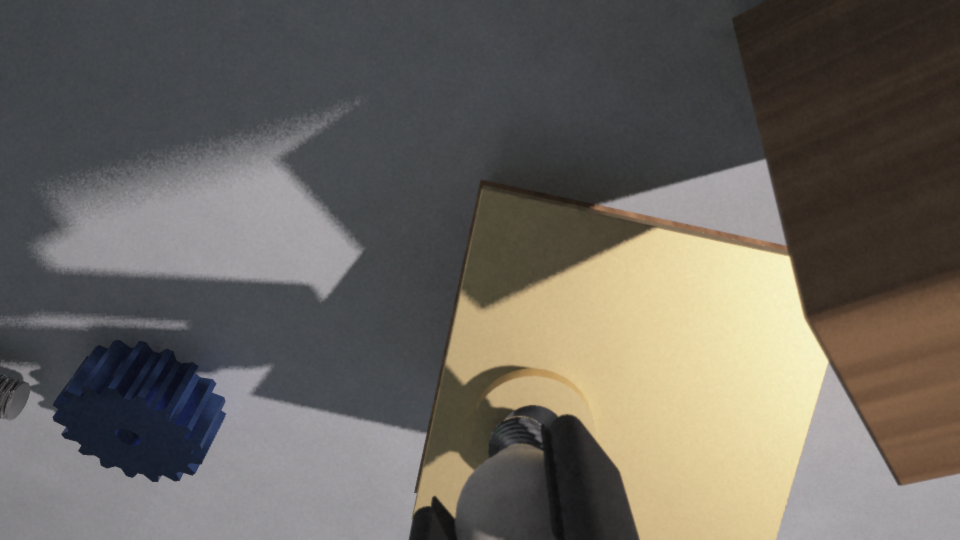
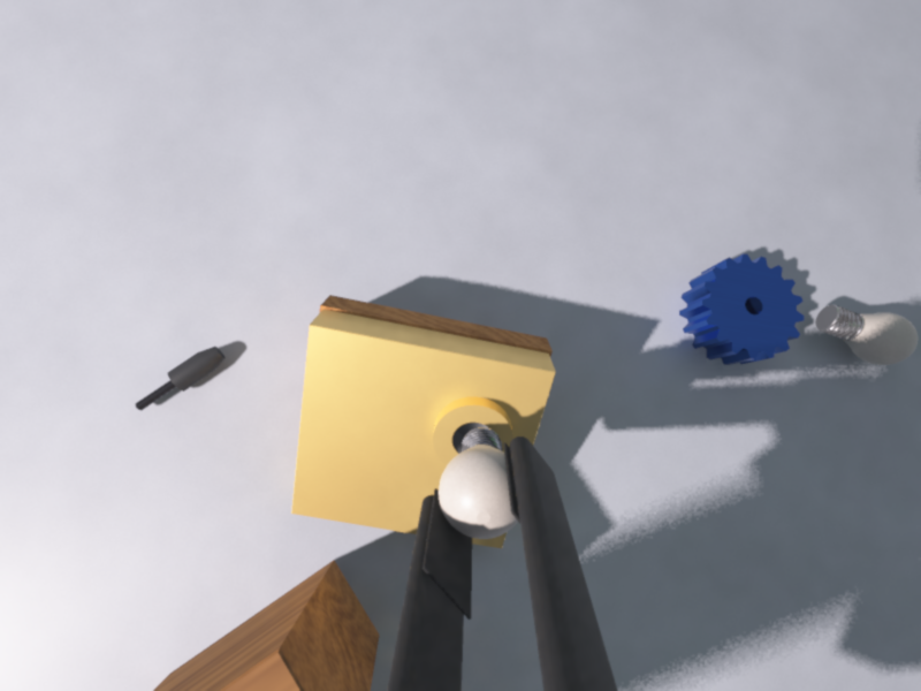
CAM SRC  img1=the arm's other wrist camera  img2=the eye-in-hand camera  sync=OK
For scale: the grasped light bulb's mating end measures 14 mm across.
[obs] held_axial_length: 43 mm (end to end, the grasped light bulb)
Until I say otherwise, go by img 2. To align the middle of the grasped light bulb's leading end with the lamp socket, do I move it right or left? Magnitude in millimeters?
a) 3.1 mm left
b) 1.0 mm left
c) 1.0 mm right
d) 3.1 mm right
a

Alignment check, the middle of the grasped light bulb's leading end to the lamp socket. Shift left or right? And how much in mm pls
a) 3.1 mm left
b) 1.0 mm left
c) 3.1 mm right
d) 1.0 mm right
a

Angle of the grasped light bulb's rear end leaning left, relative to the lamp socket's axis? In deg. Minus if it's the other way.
1

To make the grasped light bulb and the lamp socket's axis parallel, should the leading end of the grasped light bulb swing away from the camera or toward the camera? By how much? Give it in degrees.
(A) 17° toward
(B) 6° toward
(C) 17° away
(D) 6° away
B

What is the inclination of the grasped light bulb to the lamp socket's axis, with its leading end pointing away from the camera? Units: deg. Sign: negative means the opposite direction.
6

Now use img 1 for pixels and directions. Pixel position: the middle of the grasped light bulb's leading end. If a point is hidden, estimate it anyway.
(519, 442)

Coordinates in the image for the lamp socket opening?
(533, 436)

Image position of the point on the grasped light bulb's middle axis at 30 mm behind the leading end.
(523, 520)

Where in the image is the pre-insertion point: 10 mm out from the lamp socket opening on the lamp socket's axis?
(534, 453)

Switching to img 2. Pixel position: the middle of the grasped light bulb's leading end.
(481, 444)

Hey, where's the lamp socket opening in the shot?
(473, 440)

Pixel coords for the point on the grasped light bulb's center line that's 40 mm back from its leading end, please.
(483, 512)

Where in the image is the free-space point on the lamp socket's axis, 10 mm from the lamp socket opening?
(473, 456)

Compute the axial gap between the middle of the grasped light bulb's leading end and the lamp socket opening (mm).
2.9 mm

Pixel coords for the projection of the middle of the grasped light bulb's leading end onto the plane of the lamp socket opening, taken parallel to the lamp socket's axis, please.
(481, 439)

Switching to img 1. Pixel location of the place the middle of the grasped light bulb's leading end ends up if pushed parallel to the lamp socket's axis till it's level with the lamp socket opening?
(519, 438)

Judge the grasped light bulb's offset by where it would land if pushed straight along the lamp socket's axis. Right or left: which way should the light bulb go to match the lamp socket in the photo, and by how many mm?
Right, 3.1 mm

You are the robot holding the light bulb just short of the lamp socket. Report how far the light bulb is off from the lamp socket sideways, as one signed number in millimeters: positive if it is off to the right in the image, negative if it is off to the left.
-3.1 mm

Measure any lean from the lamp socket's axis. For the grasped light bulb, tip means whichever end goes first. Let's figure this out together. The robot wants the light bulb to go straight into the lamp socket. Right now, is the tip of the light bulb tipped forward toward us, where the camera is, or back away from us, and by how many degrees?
Forward toward us, 7 degrees.

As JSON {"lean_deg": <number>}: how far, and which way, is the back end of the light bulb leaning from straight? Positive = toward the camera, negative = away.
{"lean_deg": -7}
